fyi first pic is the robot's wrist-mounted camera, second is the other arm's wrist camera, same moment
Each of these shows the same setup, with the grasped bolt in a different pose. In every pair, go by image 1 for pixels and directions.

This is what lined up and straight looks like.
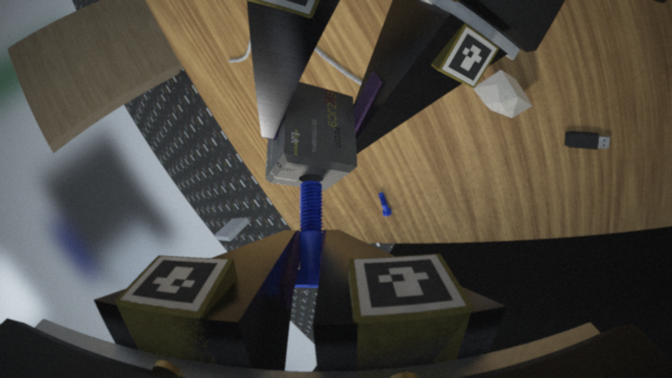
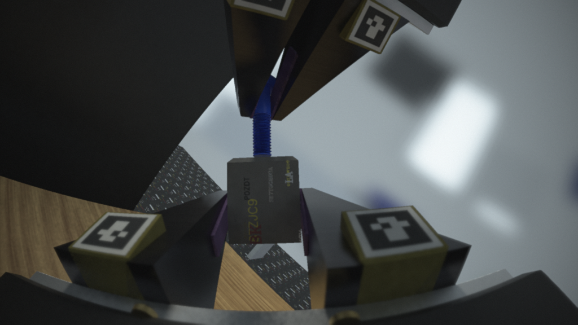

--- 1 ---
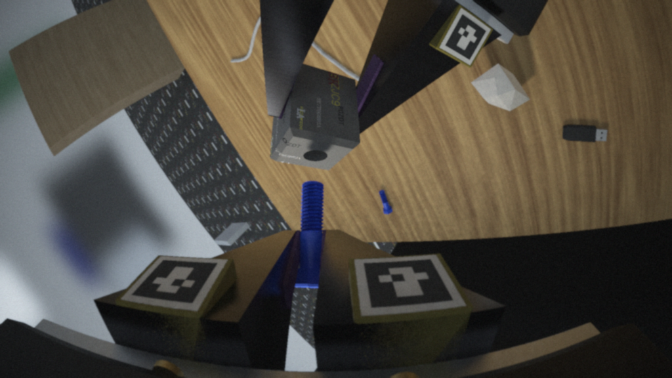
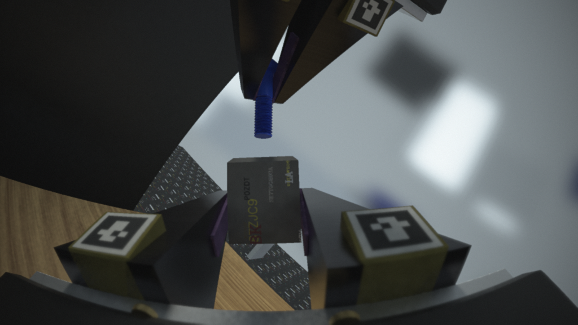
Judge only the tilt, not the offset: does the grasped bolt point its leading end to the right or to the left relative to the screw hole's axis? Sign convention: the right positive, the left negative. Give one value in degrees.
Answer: 2
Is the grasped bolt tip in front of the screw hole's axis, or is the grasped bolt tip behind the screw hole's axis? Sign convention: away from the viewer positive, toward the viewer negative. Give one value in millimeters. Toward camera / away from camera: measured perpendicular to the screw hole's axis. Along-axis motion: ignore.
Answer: 1.0
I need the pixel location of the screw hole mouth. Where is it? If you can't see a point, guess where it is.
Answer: [315, 156]
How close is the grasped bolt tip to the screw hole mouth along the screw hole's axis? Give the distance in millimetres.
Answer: 10.9 mm

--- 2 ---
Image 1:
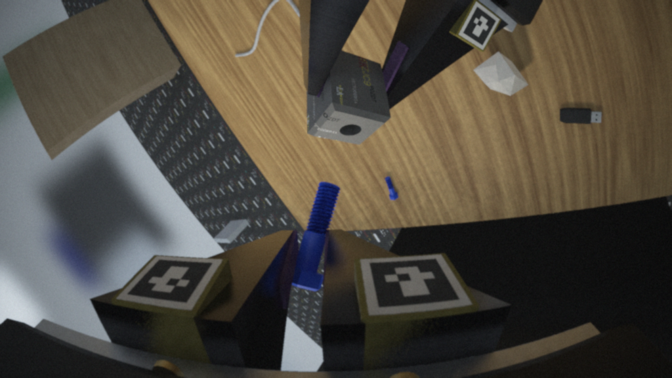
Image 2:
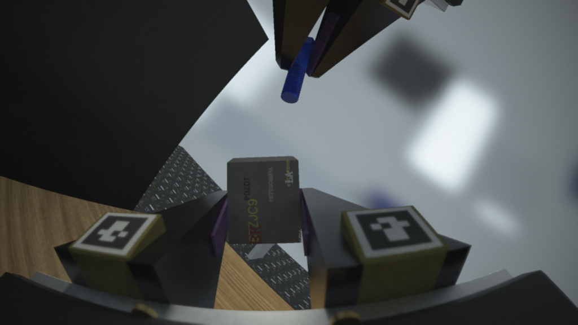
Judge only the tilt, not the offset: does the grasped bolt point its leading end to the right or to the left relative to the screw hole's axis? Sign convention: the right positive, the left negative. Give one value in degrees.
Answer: 19
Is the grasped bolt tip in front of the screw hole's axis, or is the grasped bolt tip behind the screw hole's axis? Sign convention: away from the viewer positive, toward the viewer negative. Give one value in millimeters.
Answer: -8.1
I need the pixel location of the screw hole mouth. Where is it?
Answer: [350, 130]
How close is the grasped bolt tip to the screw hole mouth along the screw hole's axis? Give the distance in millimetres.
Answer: 26.3 mm

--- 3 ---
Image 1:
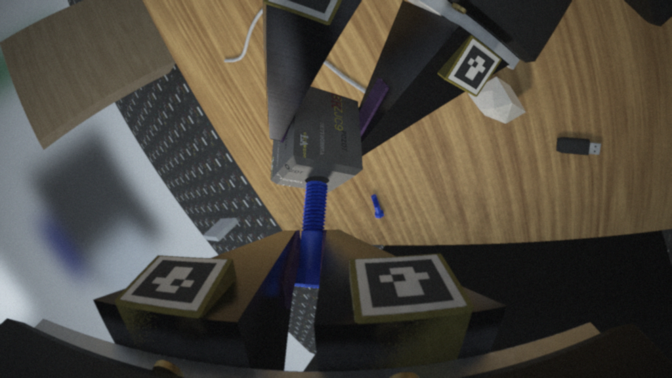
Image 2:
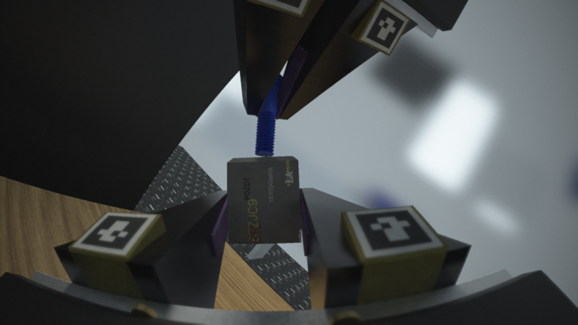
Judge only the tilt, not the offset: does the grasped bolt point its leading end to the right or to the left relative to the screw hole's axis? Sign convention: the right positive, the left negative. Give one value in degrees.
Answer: 5
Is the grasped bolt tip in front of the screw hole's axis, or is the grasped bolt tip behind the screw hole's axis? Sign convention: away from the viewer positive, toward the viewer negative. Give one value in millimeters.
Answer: -2.3
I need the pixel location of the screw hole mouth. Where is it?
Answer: [317, 180]
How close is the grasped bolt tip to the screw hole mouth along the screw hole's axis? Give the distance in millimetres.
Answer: 2.4 mm

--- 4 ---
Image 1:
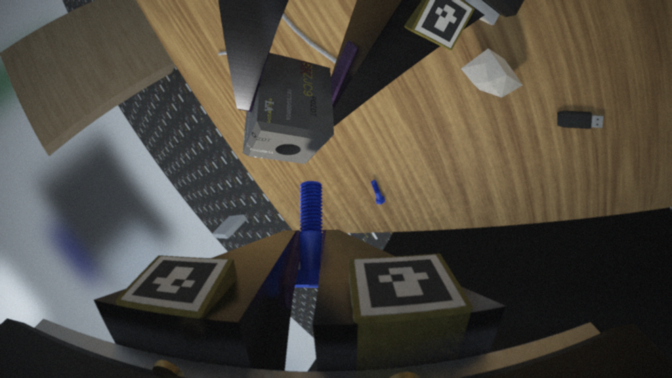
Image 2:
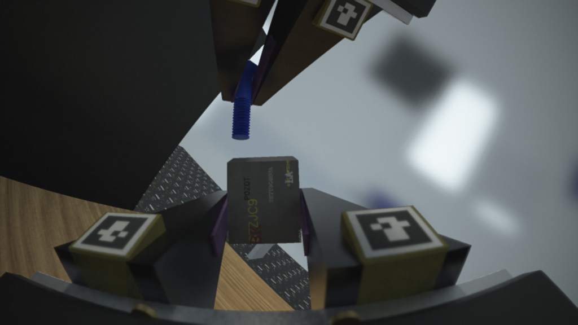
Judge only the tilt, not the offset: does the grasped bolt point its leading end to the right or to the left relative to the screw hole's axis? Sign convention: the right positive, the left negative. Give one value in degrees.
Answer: 2
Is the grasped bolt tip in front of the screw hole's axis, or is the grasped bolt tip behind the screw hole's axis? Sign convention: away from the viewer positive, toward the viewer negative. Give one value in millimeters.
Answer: 5.7
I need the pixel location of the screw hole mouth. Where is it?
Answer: [288, 149]
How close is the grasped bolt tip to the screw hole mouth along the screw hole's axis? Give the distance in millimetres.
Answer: 10.9 mm

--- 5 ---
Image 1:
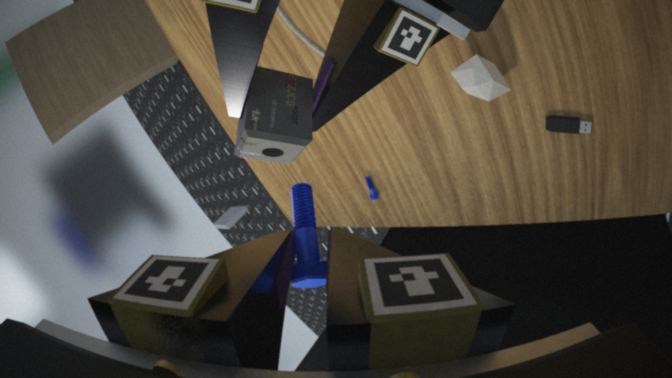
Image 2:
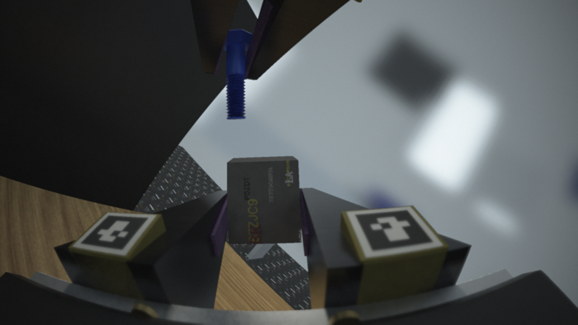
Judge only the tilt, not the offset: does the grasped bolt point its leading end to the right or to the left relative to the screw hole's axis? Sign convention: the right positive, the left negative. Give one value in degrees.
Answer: -4
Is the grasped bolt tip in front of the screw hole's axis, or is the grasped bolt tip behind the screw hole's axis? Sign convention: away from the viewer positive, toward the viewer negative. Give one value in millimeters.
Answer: -4.9
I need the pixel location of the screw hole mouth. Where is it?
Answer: [272, 152]
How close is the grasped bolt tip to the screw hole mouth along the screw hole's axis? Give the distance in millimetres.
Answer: 16.1 mm
